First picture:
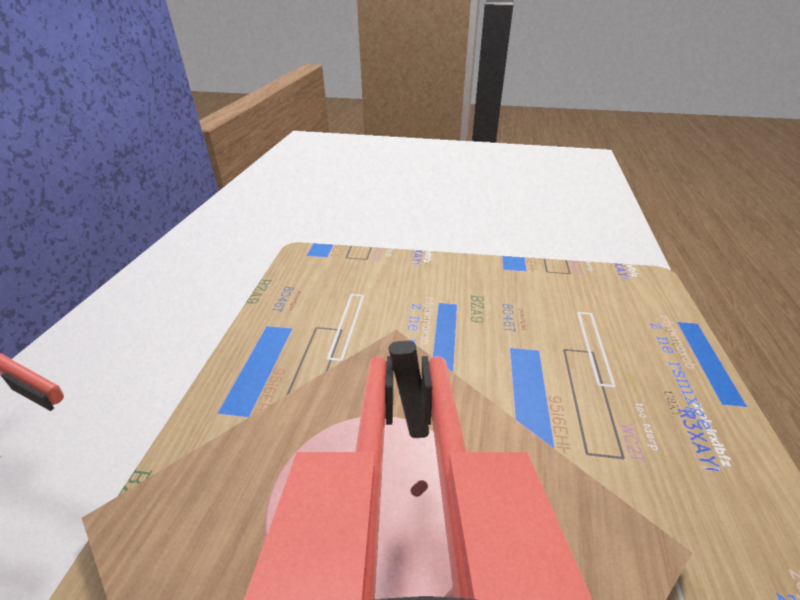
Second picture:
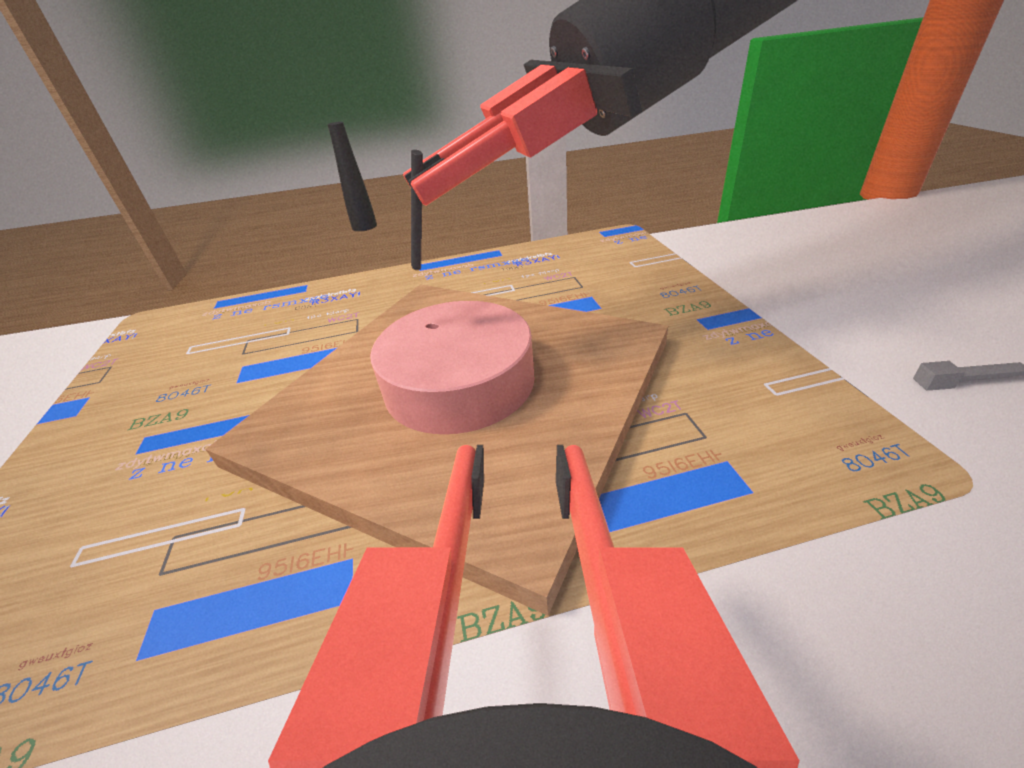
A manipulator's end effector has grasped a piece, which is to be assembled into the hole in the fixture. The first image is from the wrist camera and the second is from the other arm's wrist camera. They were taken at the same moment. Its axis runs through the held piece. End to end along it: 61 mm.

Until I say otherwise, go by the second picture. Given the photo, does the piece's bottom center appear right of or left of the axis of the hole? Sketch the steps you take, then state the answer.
Bottom at (416, 267), hole at (432, 326)
Gap along the axis ≈ 40.1 mm
Pushed straight in, it lands at (429, 327)
Its miss has a component of 2.7 px left
Scale that way ≈ 1.62 px/mm
Offset = 2.7 / 1.62 = 1.7 mm
Final answer: left

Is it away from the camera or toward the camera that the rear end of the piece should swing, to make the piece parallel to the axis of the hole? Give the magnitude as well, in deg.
away, 5°

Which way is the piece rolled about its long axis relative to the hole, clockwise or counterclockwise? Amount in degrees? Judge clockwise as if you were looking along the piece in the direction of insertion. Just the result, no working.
clockwise, 42°

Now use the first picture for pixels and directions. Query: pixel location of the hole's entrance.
(419, 488)

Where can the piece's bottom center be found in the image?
(419, 432)

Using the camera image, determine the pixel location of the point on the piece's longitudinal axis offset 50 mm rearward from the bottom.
(406, 367)

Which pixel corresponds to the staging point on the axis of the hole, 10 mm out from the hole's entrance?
(419, 476)

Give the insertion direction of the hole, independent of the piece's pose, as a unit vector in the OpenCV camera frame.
[0.01, 0.79, 0.62]

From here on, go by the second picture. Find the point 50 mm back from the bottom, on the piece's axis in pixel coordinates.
(416, 176)

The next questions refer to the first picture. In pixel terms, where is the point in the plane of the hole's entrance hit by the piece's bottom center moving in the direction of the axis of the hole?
(417, 484)

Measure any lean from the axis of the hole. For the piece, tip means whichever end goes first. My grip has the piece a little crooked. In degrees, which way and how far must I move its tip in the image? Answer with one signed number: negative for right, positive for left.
6°

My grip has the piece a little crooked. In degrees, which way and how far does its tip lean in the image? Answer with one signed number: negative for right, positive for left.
-6°

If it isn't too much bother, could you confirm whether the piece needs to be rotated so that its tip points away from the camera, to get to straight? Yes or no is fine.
No
